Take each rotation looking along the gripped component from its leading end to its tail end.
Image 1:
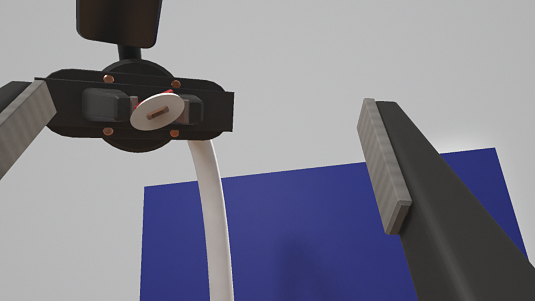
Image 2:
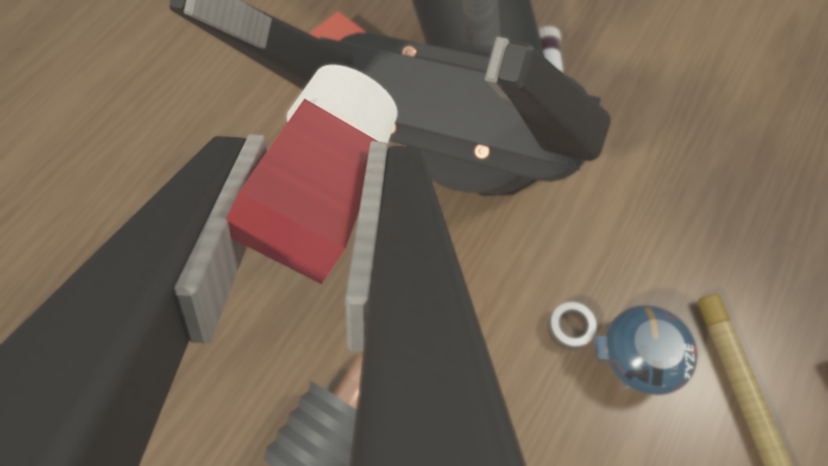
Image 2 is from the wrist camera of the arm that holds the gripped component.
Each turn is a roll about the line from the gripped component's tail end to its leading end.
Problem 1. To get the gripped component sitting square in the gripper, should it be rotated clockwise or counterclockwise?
clockwise
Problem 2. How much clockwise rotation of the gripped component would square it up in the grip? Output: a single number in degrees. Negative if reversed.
28
